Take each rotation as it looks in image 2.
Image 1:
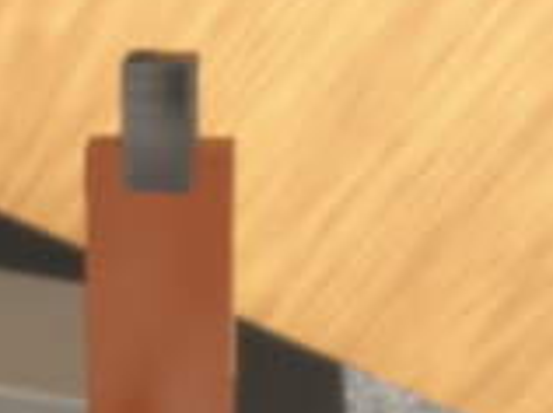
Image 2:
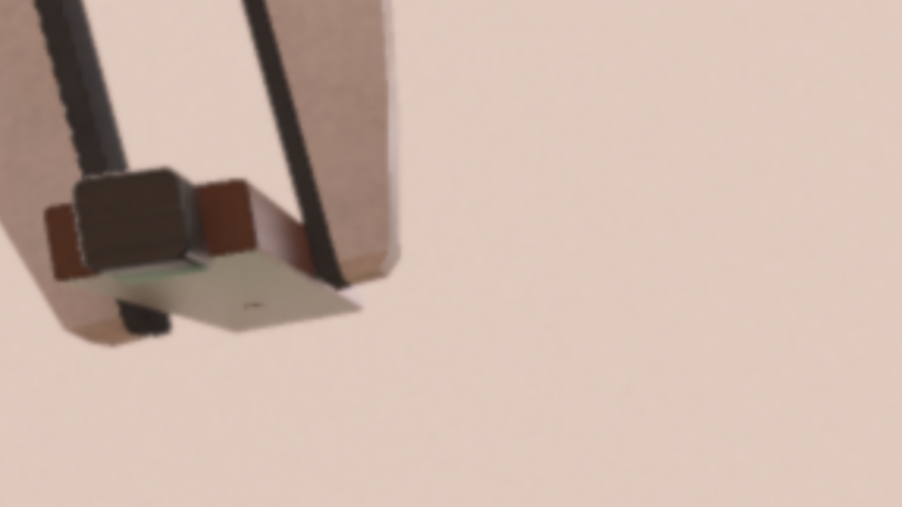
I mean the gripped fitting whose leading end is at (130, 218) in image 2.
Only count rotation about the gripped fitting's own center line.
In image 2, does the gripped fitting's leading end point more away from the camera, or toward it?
toward

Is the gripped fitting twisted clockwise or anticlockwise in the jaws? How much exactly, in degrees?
clockwise, 5 degrees

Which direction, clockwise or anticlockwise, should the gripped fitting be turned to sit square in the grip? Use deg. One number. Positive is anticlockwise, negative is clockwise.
5
